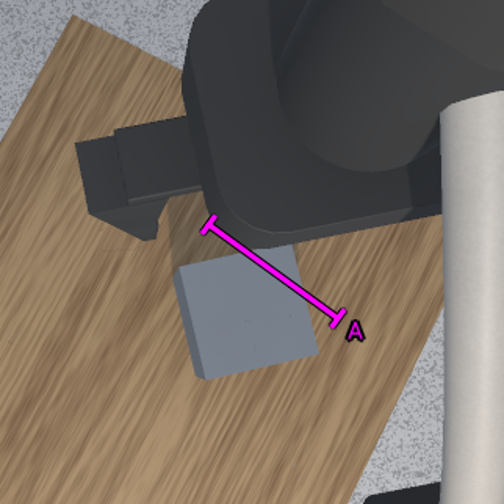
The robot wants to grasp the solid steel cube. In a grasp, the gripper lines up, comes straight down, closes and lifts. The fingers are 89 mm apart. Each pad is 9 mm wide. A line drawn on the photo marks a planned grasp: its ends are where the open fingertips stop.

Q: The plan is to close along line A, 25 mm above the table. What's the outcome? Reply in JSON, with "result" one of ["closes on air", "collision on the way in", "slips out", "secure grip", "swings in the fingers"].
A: {"result": "slips out"}
